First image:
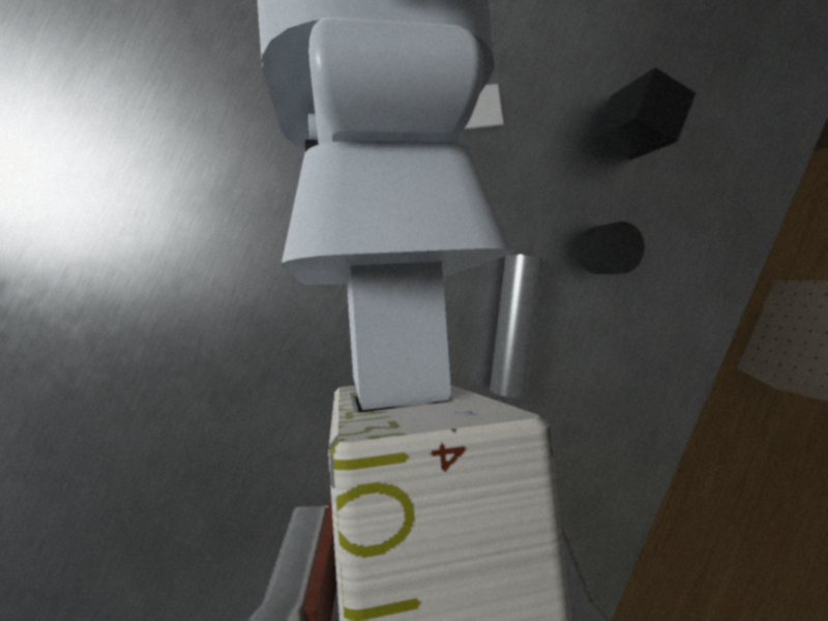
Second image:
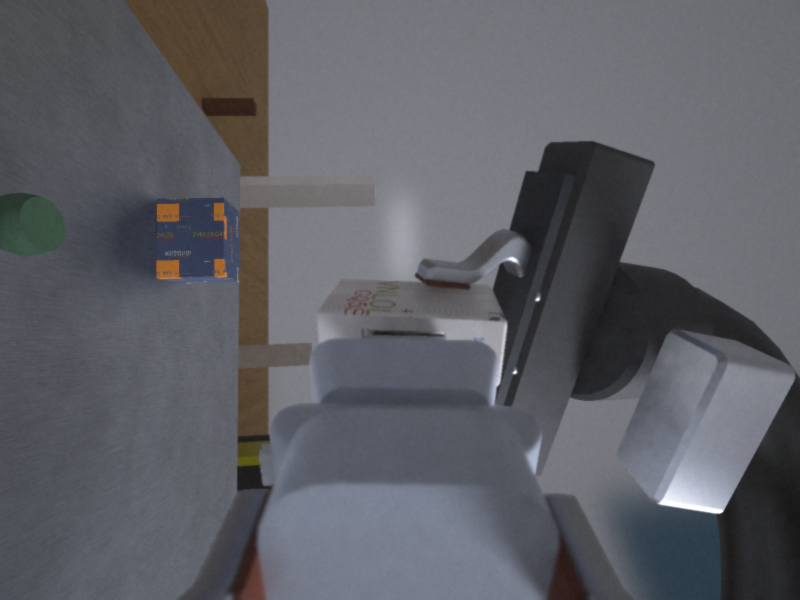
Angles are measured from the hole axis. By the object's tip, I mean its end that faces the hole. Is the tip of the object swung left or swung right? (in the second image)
It's swung left.
